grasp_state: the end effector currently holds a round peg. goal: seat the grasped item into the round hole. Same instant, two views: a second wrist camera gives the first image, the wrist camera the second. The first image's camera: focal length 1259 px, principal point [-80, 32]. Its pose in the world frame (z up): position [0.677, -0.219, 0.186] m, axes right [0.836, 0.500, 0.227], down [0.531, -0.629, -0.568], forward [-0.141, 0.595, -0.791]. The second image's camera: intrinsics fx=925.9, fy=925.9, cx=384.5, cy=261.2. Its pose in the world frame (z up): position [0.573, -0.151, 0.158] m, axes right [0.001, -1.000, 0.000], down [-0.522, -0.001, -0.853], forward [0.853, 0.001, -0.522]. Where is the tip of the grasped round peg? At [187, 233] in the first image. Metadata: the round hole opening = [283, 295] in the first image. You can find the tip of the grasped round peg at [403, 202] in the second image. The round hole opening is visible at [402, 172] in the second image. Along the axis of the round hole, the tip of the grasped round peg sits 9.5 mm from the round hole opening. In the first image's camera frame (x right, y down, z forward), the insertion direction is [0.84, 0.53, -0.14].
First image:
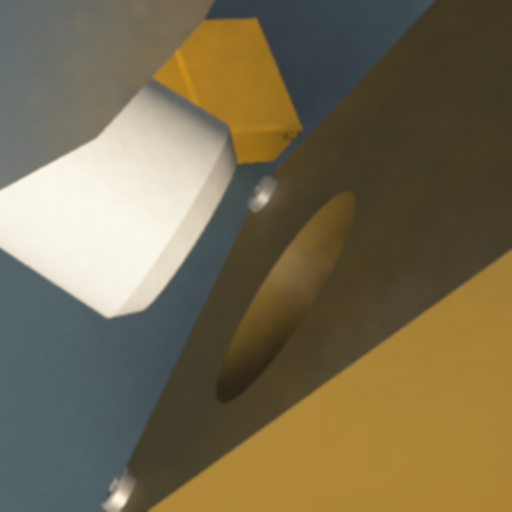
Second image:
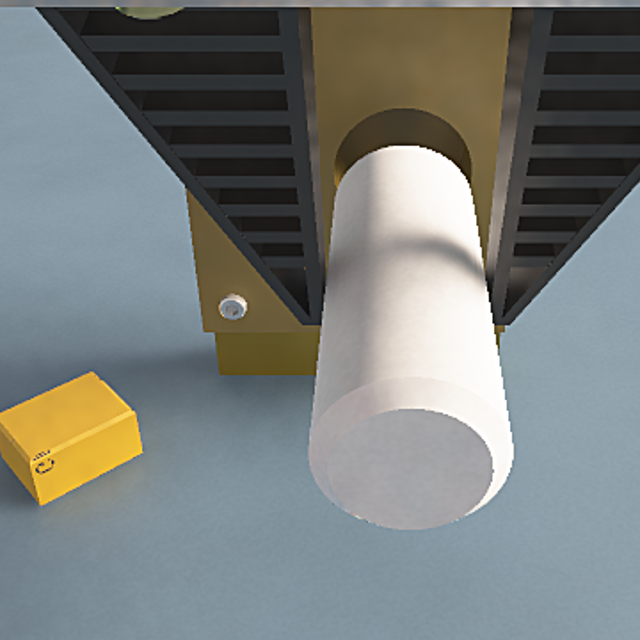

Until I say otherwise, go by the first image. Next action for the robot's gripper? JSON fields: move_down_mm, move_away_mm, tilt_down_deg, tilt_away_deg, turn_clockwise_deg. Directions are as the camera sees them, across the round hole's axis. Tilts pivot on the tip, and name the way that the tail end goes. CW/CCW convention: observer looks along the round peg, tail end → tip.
{"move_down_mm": 0.0, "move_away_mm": -0.1, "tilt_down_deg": 0, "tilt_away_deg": 0, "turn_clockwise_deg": 0}
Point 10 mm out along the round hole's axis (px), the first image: [181, 230]
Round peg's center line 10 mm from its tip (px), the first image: [88, 170]
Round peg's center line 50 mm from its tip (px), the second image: [410, 443]
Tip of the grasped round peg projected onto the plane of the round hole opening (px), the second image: [402, 173]
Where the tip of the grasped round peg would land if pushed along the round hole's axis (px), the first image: [283, 295]
